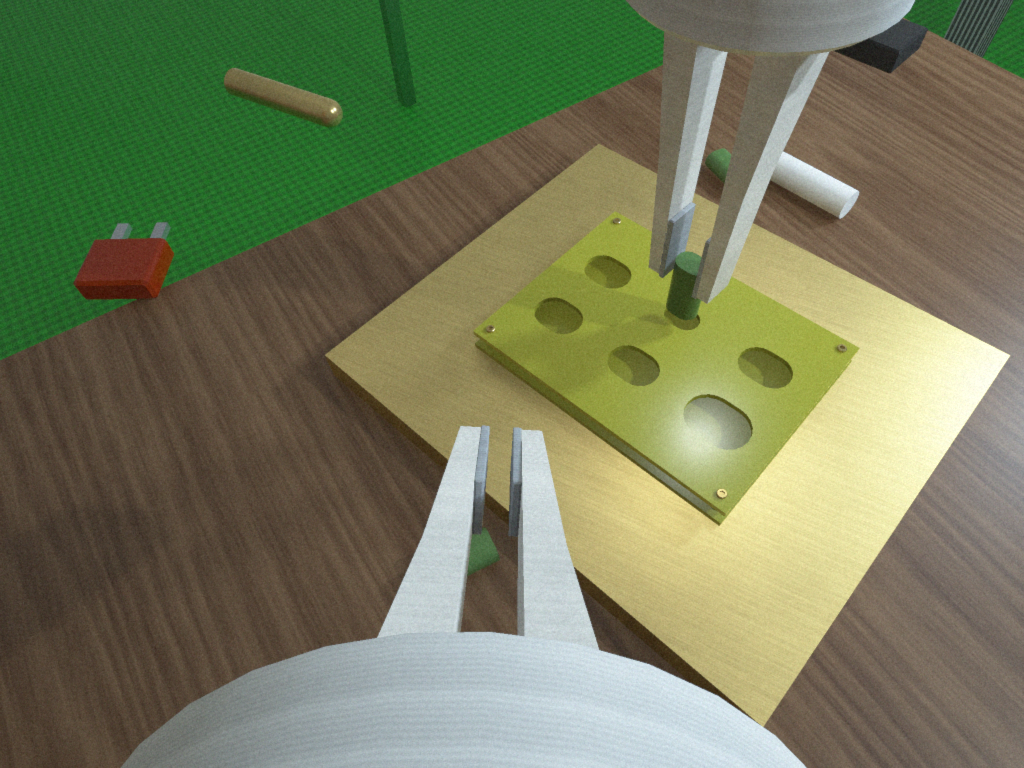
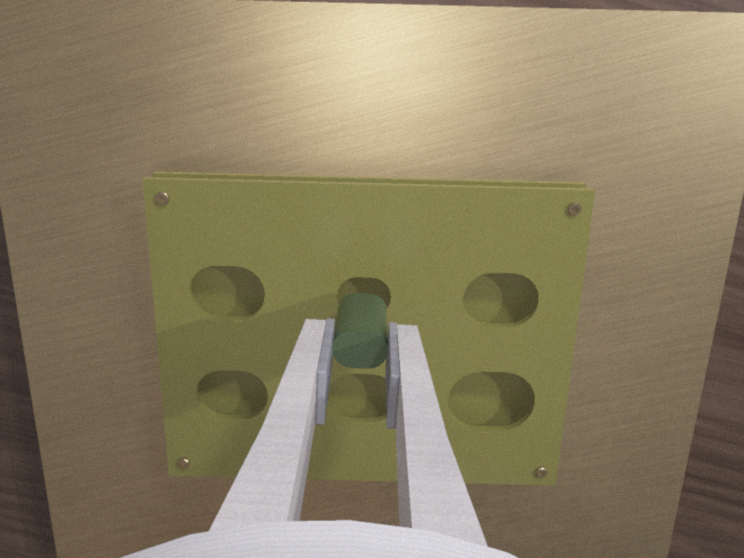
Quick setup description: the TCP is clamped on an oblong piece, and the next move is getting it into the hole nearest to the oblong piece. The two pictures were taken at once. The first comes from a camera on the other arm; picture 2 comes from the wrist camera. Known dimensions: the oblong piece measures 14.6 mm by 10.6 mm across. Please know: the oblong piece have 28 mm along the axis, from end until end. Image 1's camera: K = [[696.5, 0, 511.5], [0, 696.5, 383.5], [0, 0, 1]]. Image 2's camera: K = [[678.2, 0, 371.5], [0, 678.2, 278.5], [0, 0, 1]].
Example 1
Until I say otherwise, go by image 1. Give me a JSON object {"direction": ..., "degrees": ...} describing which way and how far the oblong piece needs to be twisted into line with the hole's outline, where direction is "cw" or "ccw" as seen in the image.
{"direction": "ccw", "degrees": 2.1}
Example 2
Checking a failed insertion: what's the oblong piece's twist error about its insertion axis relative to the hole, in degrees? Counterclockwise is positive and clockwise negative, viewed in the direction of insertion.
-2.1°
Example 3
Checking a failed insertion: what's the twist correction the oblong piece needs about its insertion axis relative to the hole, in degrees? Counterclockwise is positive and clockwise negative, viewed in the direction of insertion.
2.1°
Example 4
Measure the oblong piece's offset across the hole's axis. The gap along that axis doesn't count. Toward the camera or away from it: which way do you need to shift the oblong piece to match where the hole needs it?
Away
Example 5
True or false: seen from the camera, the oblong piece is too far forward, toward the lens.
True
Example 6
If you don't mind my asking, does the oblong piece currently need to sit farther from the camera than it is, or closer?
farther
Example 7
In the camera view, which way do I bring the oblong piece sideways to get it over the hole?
To the right
